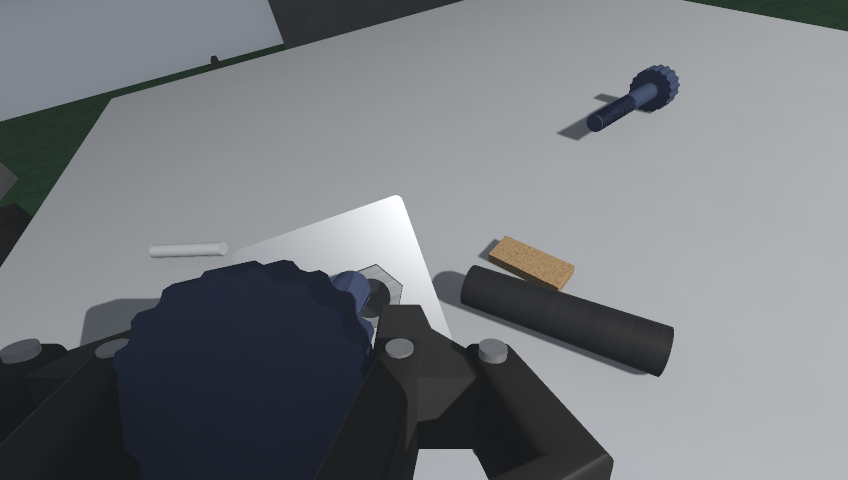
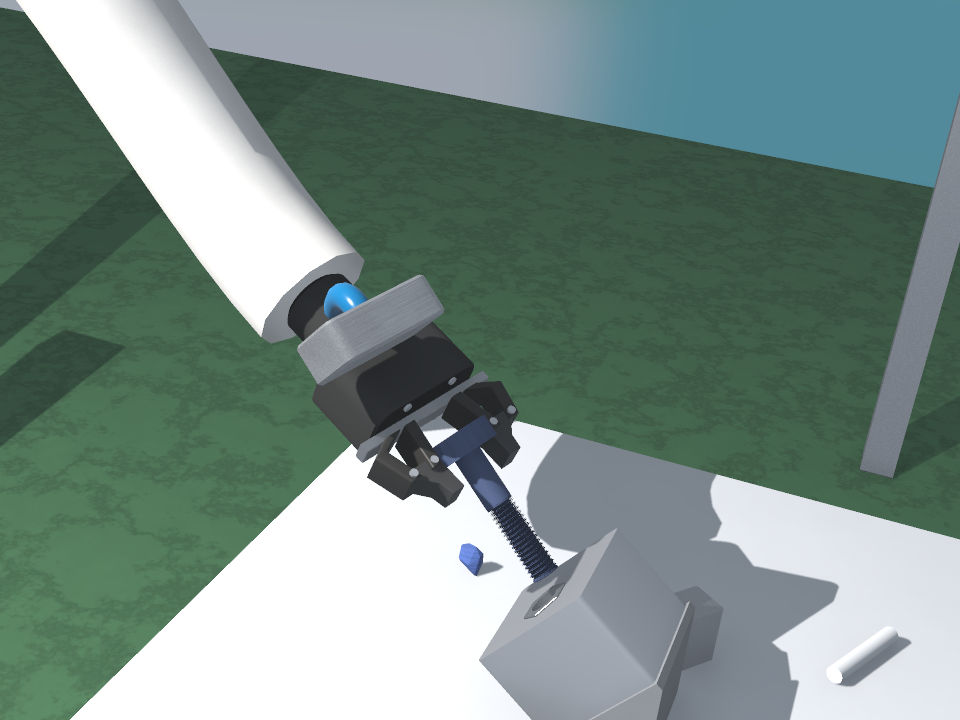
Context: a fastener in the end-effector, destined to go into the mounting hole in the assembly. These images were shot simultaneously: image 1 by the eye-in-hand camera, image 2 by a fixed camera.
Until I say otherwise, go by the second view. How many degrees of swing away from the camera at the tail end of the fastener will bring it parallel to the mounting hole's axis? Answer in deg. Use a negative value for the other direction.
-6

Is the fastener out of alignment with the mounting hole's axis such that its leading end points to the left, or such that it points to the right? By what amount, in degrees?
Left, 8°
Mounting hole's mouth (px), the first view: (370, 298)
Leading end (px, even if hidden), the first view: (350, 290)
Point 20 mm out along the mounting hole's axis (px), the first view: (372, 309)
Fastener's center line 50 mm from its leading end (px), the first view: (314, 325)
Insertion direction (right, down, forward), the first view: [-0.17, -0.05, 0.98]
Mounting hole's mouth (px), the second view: (544, 599)
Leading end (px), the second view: (546, 574)
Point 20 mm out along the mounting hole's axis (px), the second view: (519, 571)
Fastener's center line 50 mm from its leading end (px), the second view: (493, 495)
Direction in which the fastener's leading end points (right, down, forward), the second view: [0.55, 0.83, -0.05]
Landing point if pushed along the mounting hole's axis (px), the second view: (557, 587)
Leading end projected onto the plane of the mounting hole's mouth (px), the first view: (351, 286)
